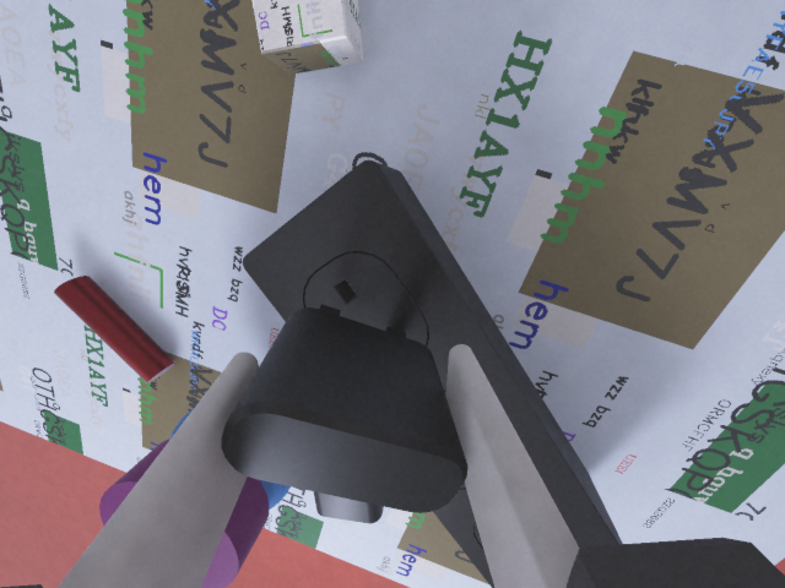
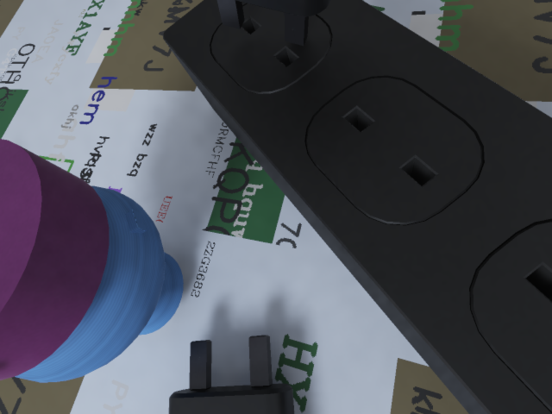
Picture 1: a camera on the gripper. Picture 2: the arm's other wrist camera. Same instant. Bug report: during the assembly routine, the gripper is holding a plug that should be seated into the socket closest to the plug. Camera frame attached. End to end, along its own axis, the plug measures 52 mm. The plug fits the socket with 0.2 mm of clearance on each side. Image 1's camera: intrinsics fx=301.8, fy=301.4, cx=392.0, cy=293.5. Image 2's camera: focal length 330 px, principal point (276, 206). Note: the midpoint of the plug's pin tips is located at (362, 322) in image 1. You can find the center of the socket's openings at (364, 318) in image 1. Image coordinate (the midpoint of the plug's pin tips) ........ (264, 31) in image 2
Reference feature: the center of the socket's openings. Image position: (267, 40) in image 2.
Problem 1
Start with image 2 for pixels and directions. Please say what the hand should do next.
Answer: Swing the plug's rear end 12° left and 6° to the far side, pivoting on its tip. Turn it 33° clockwise, as seen from its rear end. Then push it straight in.
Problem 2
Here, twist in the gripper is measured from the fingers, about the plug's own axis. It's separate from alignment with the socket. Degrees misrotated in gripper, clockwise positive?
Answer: +23°
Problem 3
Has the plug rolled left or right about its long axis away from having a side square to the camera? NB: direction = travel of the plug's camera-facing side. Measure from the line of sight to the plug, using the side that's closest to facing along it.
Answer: left
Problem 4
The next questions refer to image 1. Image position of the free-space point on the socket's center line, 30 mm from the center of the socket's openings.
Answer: (332, 368)
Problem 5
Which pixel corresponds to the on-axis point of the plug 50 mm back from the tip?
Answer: (351, 460)
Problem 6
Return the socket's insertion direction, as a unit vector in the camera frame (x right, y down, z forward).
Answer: [0.18, -0.32, 0.93]
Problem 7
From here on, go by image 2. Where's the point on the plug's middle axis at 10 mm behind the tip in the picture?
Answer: (262, 4)
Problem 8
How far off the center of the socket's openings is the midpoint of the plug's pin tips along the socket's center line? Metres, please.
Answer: 0.0034 m
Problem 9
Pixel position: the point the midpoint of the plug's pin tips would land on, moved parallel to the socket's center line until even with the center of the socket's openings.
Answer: (267, 40)
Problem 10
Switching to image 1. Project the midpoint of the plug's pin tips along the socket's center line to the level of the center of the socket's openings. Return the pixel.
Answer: (365, 318)
